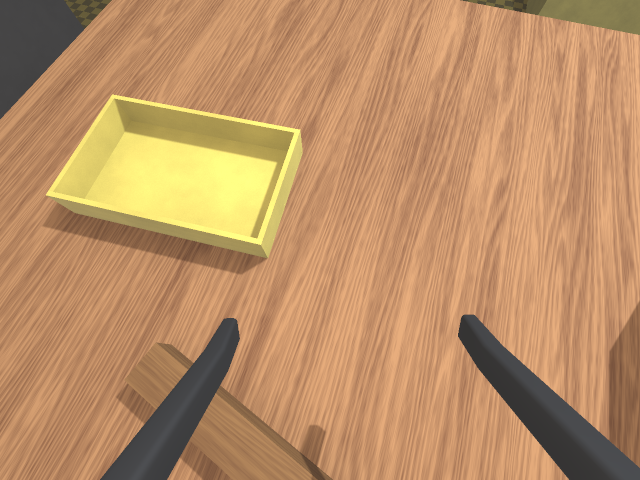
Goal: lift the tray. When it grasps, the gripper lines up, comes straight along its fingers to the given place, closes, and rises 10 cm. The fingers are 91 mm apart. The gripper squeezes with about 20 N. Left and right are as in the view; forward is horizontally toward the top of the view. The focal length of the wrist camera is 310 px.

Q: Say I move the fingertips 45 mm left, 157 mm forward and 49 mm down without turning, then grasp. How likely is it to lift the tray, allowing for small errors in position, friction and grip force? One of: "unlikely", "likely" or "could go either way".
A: unlikely

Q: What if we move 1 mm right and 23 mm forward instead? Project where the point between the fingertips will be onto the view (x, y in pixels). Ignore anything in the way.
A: (349, 273)

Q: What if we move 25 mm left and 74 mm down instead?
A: (301, 341)
